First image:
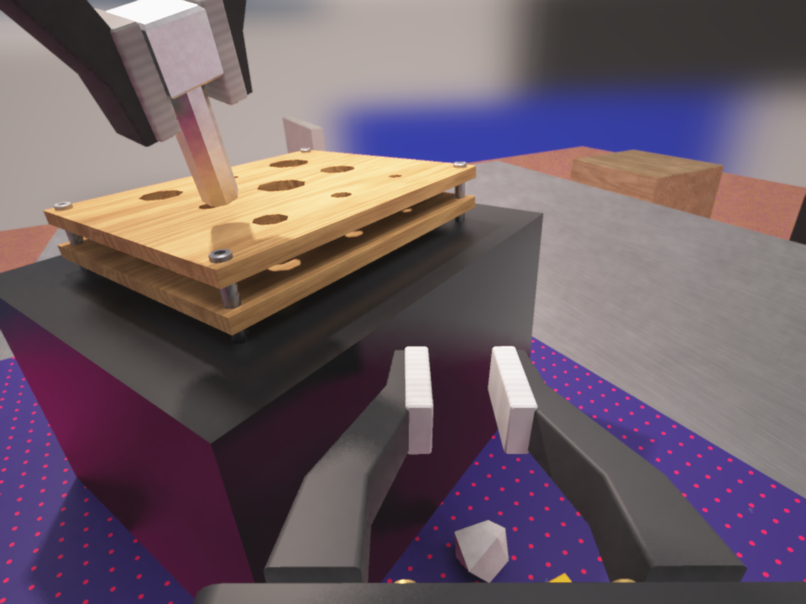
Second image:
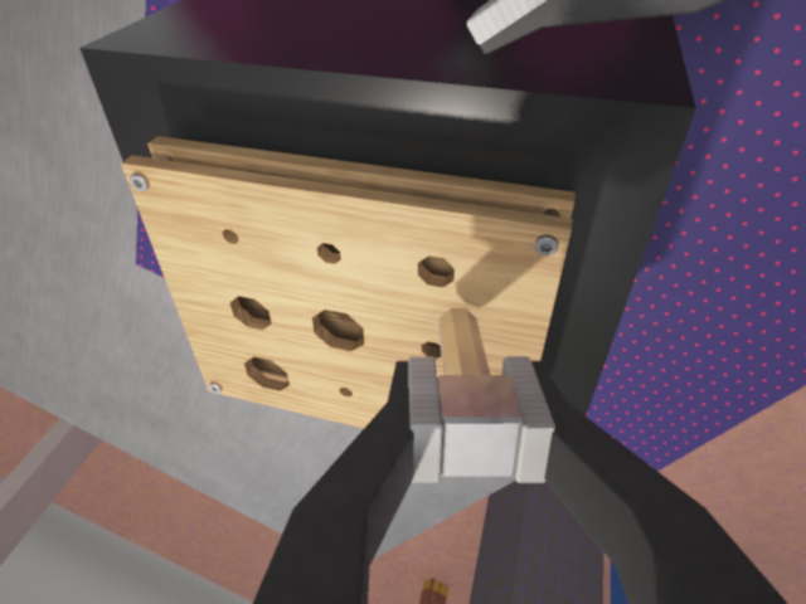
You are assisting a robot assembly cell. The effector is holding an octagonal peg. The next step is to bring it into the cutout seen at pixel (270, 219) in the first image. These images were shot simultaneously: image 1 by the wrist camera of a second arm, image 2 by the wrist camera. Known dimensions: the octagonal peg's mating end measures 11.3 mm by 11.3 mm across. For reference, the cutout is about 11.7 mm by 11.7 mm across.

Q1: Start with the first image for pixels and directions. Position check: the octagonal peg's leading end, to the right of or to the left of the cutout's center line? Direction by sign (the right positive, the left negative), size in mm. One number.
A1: -14.0
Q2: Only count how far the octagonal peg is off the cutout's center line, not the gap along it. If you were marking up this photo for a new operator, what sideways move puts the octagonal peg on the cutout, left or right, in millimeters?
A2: Right, 14.0 mm
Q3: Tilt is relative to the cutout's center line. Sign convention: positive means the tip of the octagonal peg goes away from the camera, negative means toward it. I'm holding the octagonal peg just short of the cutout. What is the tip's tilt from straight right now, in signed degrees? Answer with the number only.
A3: 21
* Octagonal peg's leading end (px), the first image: (221, 197)
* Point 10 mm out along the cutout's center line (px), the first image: (265, 190)
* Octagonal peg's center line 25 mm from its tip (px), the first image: (195, 126)
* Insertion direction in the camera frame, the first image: [0.05, 0.89, 0.46]
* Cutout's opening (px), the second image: (435, 272)
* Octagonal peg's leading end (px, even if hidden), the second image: (457, 322)
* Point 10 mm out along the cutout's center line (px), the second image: (427, 292)
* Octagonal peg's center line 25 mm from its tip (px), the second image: (465, 370)
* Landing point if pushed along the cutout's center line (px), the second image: (462, 305)
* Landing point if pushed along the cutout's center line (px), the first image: (226, 221)
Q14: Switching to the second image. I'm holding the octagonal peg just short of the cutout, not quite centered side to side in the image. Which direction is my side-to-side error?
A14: Rightward.
